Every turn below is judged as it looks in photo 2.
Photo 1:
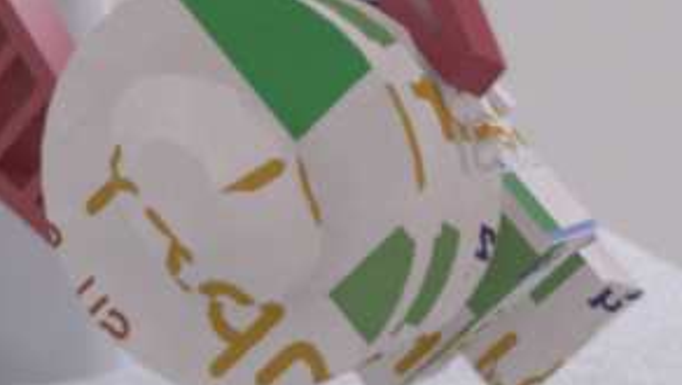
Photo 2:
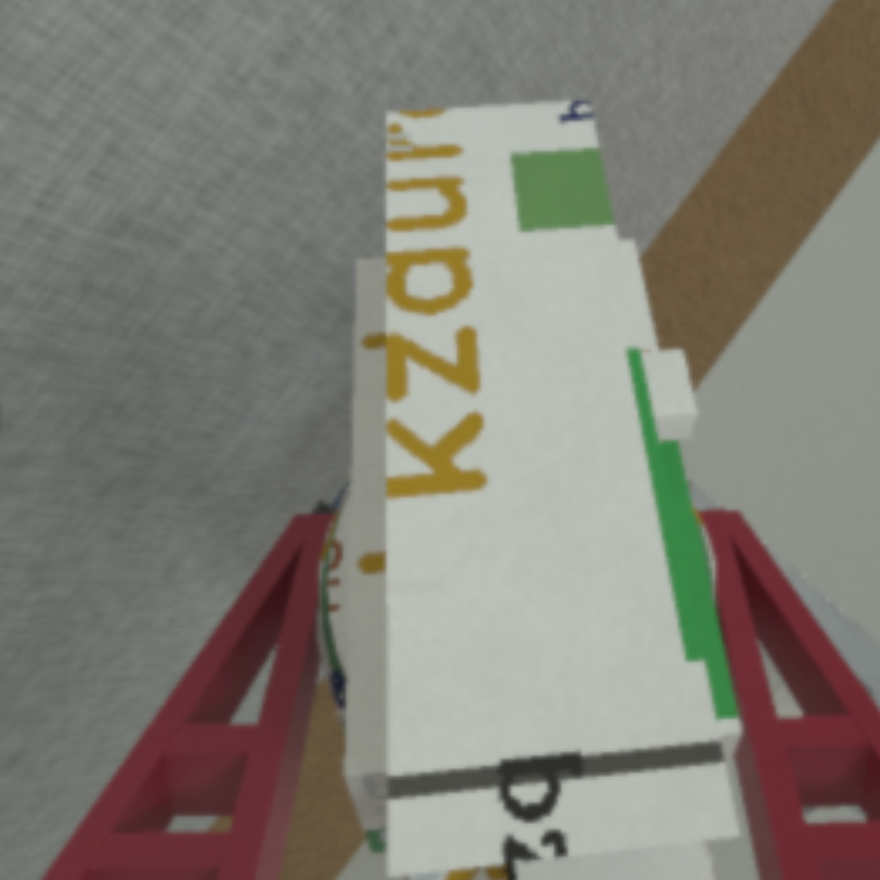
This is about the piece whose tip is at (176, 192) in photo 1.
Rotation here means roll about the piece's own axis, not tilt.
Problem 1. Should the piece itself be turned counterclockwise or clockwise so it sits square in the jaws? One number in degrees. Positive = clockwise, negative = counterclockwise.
5
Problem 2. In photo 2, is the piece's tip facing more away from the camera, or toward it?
away
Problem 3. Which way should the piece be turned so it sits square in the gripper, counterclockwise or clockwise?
clockwise
